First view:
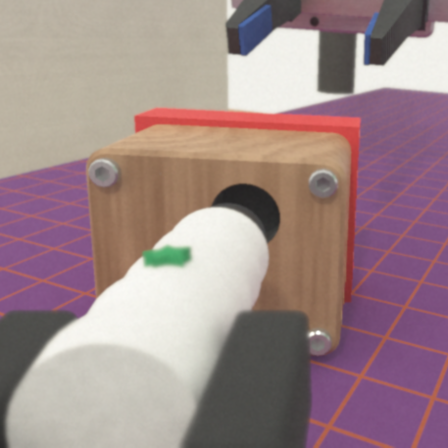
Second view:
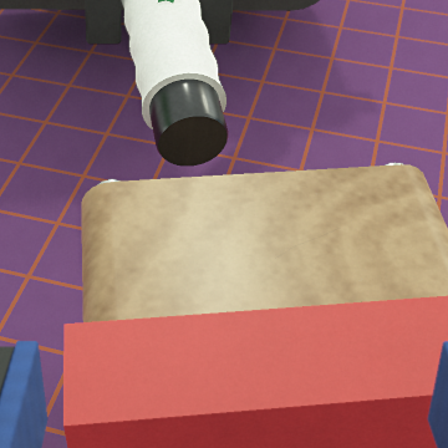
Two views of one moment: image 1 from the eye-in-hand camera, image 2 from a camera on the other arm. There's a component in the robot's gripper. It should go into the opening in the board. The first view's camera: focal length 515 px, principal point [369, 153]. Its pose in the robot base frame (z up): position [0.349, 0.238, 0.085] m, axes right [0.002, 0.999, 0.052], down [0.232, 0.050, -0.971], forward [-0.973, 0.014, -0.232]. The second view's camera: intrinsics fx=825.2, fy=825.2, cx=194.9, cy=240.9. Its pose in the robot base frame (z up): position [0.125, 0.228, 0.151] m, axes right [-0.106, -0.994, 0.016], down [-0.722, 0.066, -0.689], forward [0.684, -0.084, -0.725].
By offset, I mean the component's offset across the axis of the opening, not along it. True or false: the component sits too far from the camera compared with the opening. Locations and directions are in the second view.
False
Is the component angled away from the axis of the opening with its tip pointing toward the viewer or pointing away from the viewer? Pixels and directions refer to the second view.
Away
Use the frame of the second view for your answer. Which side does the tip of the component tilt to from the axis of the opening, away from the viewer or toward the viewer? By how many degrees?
Away, 6°
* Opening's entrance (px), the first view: [245, 217]
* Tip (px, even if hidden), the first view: [228, 239]
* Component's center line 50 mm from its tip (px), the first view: [134, 385]
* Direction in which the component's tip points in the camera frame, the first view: [-0.08, -0.14, 0.99]
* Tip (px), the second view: [192, 142]
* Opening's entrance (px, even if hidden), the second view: [214, 231]
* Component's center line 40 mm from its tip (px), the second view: [163, 19]
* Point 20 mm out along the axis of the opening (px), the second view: [202, 161]
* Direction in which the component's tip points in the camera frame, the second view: [0.17, 0.78, -0.60]
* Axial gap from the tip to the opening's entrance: 22.1 mm
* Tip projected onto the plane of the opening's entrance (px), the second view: [205, 218]
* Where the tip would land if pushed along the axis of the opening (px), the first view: [253, 203]
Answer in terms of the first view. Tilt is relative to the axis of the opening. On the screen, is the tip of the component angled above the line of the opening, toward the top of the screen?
No
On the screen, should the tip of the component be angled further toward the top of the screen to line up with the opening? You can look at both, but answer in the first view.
Yes
